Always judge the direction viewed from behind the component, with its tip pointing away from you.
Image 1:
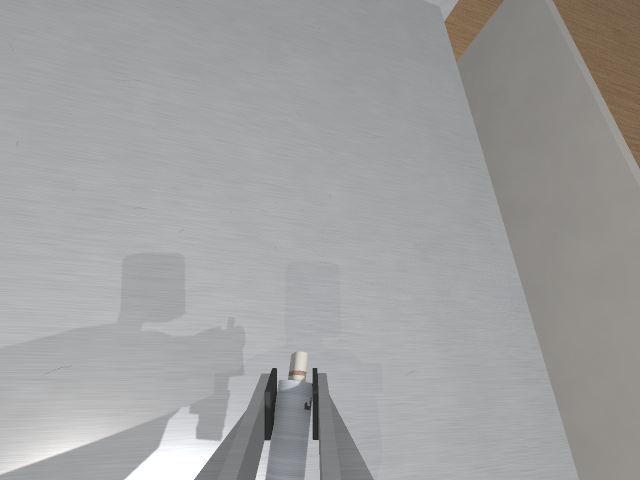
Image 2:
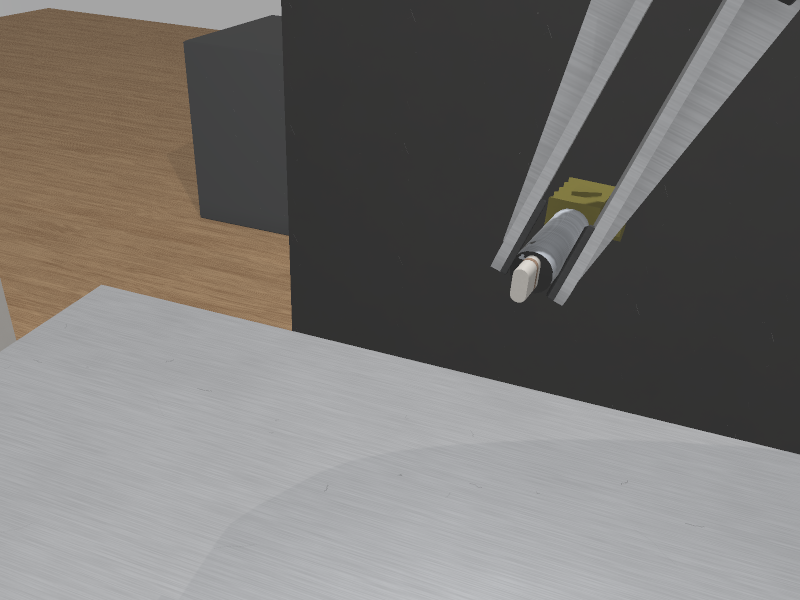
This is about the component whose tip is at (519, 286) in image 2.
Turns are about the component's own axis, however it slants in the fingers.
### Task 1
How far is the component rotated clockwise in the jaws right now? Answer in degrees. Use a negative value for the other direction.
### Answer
19
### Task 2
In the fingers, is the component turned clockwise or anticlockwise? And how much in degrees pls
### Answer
clockwise, 19 deg
